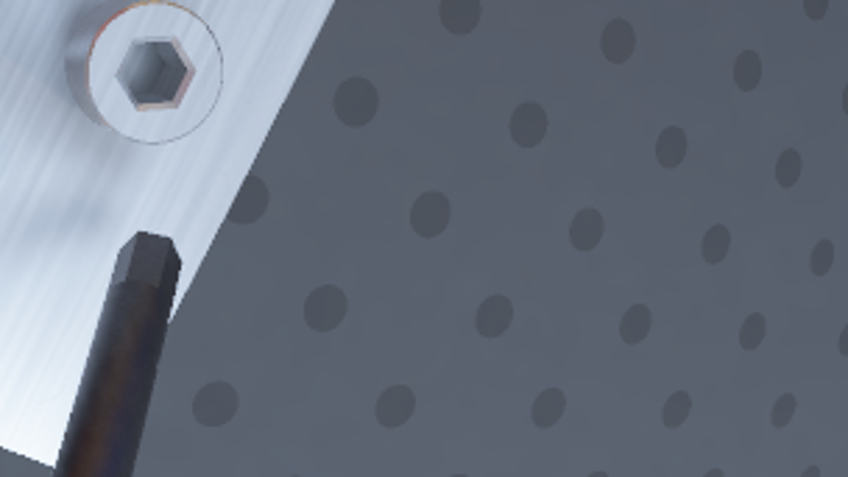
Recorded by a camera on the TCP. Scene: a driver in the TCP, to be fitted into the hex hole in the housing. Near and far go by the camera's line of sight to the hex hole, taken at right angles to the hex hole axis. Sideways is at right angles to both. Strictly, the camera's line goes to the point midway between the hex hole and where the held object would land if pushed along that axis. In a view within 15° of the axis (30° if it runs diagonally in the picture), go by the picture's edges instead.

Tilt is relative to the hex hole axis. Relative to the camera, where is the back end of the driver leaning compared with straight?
Toward the camera
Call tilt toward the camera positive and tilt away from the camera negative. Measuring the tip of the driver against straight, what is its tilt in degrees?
-11°
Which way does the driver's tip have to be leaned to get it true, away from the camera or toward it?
Toward
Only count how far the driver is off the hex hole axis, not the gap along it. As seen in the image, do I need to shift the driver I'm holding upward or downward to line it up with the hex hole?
upward
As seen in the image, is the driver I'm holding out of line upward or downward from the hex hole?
downward
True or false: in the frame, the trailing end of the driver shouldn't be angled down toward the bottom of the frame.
True
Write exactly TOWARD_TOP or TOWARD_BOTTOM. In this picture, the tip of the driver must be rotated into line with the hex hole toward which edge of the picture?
TOWARD_BOTTOM
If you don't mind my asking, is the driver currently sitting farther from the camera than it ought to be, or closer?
farther
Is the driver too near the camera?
No
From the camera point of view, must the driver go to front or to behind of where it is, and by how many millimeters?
To front, 9.7 mm
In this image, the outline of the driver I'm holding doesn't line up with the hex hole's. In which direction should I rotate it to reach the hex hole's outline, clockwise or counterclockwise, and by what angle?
Counterclockwise, 8°.
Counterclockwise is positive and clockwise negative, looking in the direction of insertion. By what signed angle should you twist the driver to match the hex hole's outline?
+8°
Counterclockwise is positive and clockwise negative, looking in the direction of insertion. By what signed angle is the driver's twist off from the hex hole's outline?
-8°
